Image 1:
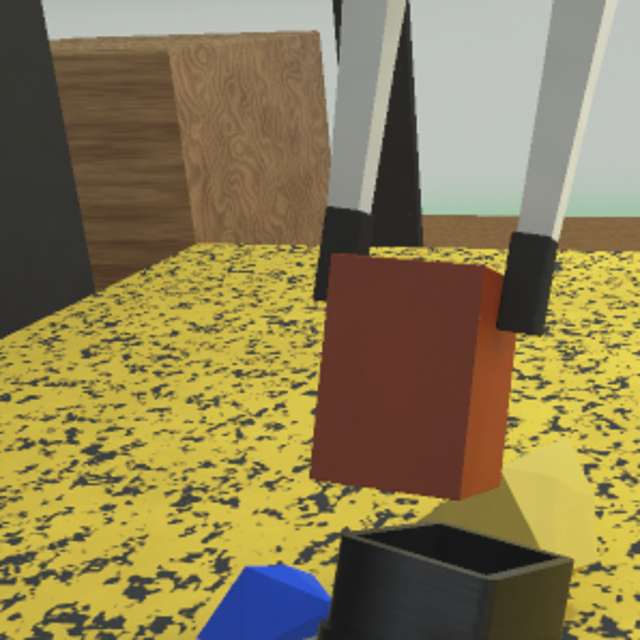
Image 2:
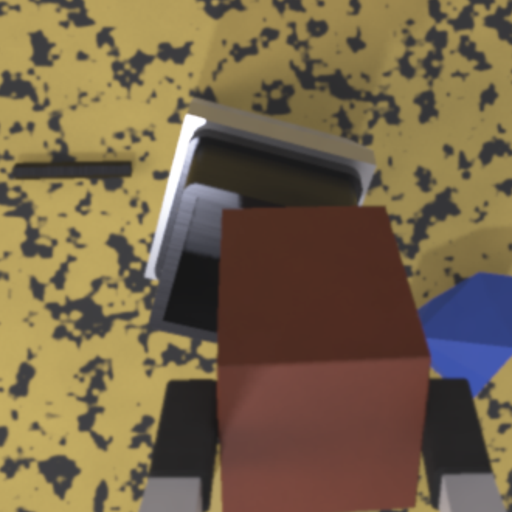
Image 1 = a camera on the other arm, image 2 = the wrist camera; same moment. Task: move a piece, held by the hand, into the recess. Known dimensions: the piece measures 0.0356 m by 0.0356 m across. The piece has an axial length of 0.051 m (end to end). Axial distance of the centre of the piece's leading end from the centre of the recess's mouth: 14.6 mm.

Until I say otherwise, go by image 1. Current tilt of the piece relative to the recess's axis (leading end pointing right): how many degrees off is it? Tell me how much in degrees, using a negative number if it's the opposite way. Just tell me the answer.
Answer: +3
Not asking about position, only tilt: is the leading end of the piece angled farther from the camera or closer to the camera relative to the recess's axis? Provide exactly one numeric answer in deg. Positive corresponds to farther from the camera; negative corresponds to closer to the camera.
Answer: -2
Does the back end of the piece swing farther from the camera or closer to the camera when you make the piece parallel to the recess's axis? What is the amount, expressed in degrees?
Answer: 2° closer
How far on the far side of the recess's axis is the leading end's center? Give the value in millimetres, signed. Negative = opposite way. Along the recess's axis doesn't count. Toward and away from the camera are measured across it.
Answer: -7.2
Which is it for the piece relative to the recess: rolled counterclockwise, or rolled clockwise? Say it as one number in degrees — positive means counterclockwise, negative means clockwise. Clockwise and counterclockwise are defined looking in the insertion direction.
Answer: +16
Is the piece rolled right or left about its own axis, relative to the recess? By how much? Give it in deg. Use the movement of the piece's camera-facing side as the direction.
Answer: 16° right
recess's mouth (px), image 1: (461, 546)
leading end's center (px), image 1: (409, 483)
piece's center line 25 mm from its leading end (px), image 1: (420, 378)
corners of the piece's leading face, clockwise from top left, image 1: (308, 479), (367, 468), (500, 487), (459, 501)
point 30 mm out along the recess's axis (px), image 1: (480, 426)
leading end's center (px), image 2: (302, 274)
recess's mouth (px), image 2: (252, 278)
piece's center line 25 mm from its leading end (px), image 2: (311, 345)
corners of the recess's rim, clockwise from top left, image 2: (196, 196), (347, 234), (303, 352), (162, 320)
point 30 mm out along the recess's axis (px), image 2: (246, 357)
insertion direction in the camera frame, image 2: [-0.05, -0.43, 0.90]
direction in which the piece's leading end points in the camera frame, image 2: [-0.11, -0.45, 0.89]
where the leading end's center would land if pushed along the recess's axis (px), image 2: (302, 240)
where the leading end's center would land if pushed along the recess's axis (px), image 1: (399, 543)
